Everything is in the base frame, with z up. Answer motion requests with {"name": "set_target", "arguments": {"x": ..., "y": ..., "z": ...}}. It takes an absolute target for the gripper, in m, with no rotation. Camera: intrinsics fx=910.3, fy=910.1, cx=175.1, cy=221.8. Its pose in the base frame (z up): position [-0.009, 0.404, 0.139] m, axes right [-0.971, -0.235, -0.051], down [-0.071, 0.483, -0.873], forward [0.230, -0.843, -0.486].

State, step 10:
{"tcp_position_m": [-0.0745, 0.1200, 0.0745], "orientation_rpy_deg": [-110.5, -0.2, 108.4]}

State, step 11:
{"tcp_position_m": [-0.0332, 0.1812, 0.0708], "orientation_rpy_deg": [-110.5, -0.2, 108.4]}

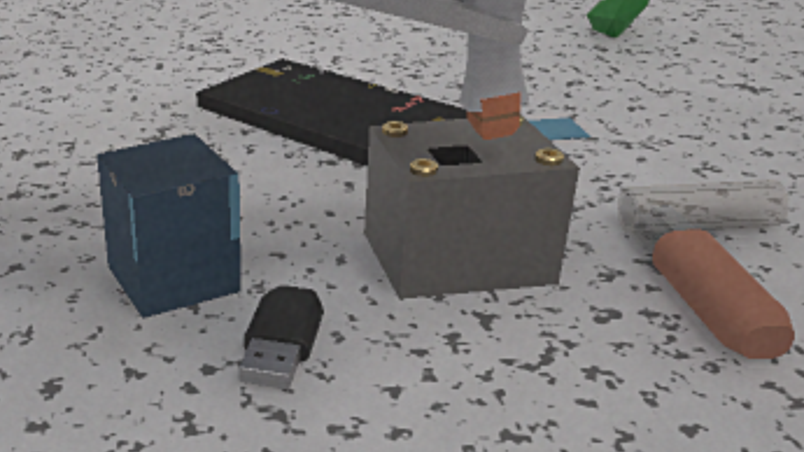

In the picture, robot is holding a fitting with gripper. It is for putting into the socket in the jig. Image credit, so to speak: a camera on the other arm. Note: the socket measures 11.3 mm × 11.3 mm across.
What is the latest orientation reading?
[-110.5, -0.2, 108.4]
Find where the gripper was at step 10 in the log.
[-0.0745, 0.1200, 0.0745]
